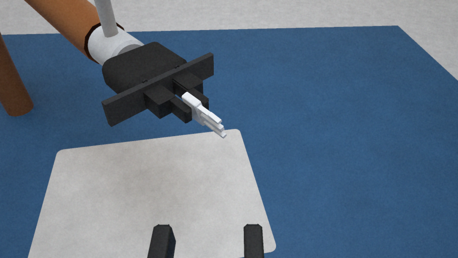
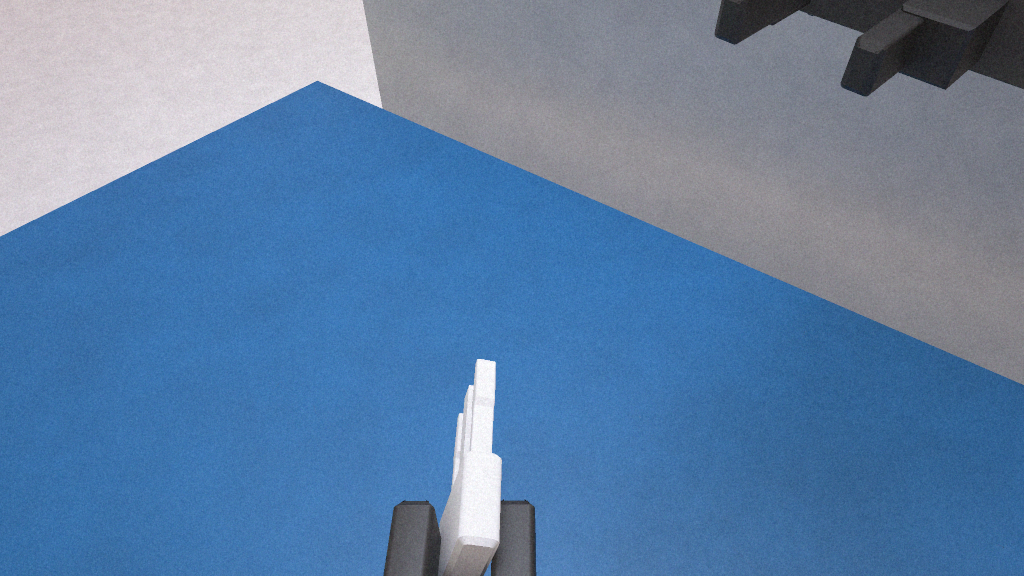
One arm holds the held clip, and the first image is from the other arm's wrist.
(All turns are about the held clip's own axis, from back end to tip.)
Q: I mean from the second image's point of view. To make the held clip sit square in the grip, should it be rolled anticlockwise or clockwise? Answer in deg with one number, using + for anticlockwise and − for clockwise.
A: +16

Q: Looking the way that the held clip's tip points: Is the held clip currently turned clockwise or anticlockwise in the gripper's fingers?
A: Clockwise

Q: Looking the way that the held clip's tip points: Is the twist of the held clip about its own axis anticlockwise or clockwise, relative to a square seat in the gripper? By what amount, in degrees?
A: Clockwise, 16°

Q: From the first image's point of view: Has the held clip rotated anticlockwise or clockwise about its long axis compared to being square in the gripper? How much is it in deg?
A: Anticlockwise, 16°
